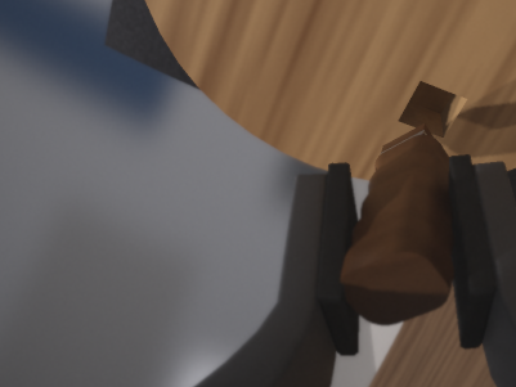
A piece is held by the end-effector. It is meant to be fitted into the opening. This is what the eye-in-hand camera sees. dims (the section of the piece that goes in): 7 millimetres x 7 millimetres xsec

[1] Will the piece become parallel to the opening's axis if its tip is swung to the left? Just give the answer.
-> Yes
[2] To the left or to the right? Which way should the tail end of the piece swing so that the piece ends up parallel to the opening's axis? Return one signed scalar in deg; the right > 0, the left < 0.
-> 4
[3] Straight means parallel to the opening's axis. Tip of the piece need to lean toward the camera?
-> Yes
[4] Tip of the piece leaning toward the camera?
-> No
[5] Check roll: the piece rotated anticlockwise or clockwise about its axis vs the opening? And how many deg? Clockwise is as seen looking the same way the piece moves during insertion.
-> 32° clockwise
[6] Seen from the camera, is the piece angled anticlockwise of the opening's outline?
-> No
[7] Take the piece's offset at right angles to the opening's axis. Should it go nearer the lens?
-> Yes
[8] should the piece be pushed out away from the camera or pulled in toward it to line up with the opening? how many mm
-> pulled in toward the camera, 4.4 mm
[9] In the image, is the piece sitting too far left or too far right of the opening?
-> Left
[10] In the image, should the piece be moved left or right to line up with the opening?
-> Right
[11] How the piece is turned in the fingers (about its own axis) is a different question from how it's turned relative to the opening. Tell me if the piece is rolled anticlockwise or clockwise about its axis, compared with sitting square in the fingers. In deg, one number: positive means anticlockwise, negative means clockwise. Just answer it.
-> 29
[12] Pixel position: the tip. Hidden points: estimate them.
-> (417,148)
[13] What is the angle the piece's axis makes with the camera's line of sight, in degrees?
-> 25
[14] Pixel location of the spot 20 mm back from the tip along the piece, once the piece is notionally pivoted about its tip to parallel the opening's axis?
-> (420,250)
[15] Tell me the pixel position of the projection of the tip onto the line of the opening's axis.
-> (433,122)
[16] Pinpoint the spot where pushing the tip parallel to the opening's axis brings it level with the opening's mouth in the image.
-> (416,135)
